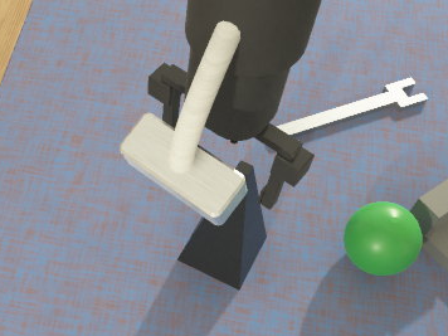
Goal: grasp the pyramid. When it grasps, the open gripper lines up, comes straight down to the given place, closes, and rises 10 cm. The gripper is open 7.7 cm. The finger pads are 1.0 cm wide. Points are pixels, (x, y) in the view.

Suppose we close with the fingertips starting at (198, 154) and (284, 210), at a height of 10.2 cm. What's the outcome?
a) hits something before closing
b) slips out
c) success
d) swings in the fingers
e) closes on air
c
